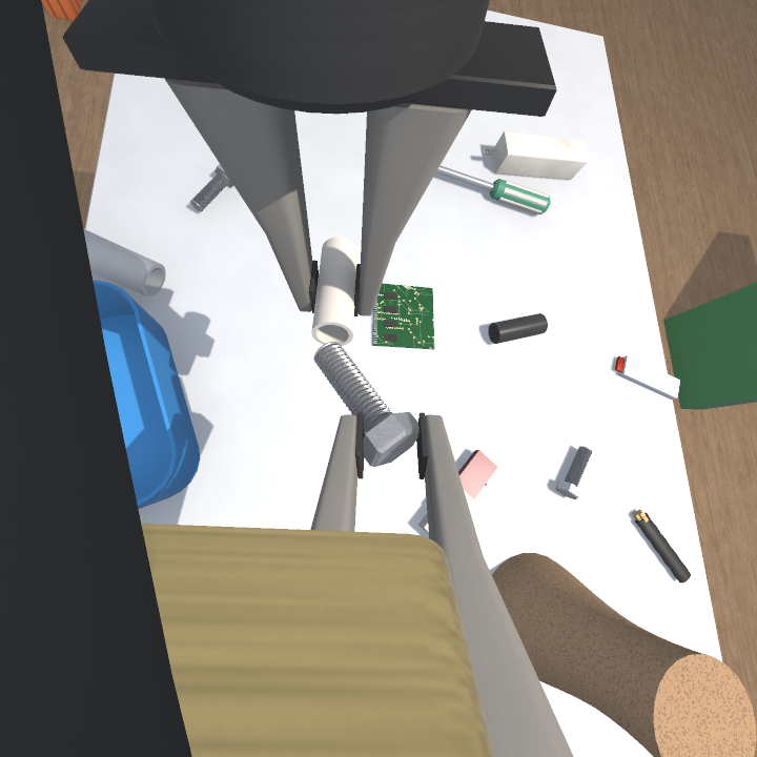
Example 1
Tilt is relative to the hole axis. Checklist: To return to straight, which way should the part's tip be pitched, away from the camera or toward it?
The tip should be pitched 8° toward the camera.

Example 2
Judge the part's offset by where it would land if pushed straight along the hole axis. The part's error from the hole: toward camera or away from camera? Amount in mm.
Away from camera, 2 mm.

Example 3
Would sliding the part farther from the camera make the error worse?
Yes

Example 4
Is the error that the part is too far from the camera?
Yes

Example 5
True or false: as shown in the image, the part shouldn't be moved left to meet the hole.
True

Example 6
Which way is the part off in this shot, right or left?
It's off to the left.

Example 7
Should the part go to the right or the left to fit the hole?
It should go to the right.

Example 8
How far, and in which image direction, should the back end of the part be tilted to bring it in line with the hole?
34° to the left

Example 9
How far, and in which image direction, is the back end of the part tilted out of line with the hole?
34° to the right
